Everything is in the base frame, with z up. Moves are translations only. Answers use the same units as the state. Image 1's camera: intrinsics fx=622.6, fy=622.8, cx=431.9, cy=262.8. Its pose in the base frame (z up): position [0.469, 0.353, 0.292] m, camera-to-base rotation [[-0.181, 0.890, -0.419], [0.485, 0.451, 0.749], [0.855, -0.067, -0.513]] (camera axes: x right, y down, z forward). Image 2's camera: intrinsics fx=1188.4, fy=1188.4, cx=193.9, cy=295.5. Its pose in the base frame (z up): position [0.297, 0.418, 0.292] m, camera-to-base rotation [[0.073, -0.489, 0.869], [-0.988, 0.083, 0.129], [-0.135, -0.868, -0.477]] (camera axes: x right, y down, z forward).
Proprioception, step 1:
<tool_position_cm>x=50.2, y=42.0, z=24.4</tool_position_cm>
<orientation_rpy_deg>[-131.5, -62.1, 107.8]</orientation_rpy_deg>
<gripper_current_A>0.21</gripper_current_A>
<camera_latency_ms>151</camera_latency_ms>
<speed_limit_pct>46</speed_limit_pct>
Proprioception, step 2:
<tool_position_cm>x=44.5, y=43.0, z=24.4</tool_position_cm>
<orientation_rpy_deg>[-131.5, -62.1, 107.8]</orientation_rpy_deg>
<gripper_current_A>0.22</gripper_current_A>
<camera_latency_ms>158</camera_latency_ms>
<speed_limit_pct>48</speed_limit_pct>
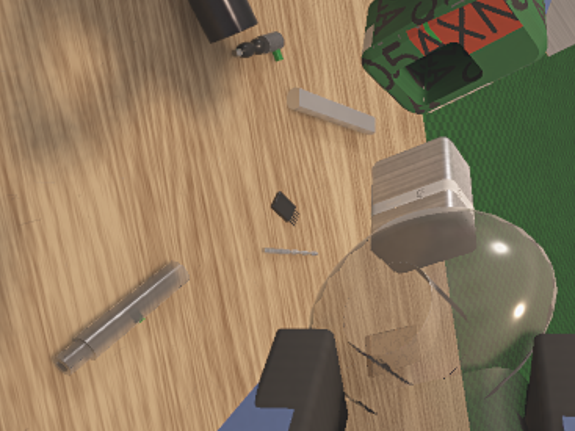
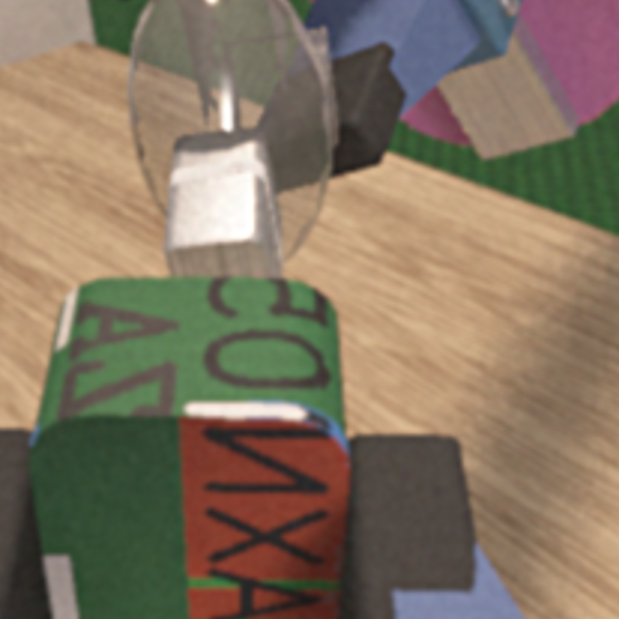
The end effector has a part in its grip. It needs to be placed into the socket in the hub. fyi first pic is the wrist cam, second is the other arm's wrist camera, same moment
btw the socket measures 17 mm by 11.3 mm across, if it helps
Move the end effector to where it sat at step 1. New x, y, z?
x=50.2, y=42.0, z=24.4
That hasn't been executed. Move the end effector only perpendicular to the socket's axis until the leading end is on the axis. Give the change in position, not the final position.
x=0.0, y=0.2, z=0.1
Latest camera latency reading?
158 ms
